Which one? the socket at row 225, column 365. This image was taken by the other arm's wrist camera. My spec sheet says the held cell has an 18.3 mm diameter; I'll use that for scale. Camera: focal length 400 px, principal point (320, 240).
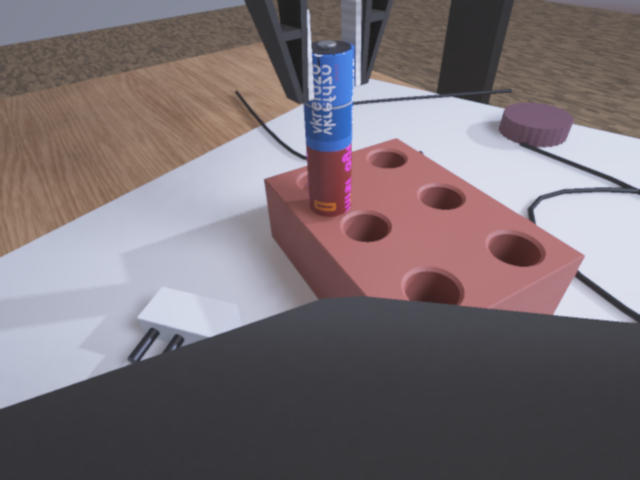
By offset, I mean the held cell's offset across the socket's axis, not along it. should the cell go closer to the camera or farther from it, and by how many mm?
closer to the camera, 11.8 mm
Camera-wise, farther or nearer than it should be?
Farther
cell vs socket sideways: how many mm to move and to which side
15.5 mm, right
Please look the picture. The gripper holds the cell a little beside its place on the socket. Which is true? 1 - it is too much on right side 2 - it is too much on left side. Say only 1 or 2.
2
